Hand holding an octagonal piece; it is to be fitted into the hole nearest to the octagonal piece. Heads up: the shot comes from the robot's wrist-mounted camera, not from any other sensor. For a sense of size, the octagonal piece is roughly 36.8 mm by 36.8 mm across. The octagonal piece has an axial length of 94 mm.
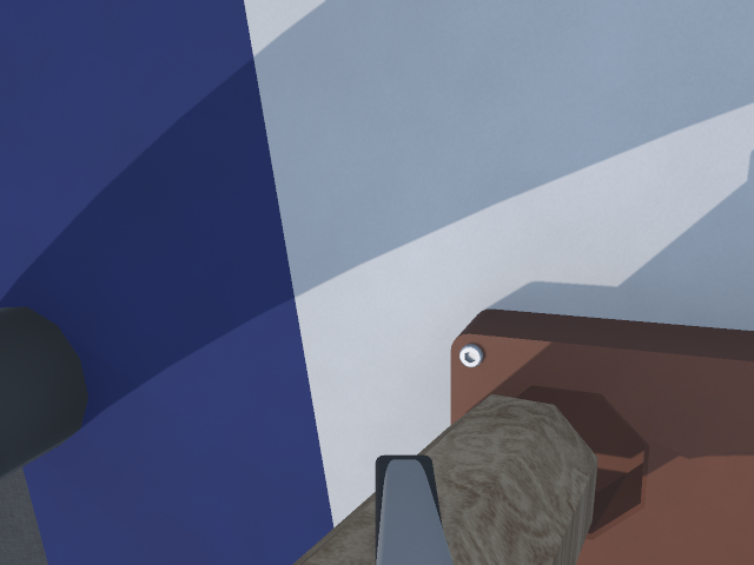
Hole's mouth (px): (562, 463)
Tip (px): (517, 472)
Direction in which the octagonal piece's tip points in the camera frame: [0.43, -0.12, 0.89]
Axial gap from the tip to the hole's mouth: 8.1 mm
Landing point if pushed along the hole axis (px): (523, 457)
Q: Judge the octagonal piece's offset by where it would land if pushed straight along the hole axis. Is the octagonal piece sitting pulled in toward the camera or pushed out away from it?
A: Pushed out away from the camera, 2.5 mm.
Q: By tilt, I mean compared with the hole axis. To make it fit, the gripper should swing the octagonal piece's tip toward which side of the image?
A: Left
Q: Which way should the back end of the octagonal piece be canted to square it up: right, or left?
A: It should be canted right.
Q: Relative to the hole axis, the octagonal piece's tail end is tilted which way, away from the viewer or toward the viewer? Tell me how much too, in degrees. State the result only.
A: Toward, 5 deg
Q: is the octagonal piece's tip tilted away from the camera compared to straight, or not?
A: yes
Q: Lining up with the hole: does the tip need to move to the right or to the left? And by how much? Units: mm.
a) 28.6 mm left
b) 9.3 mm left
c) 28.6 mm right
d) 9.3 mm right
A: d
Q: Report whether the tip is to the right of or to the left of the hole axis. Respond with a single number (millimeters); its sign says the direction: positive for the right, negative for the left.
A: -9.3
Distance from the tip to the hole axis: 9.7 mm
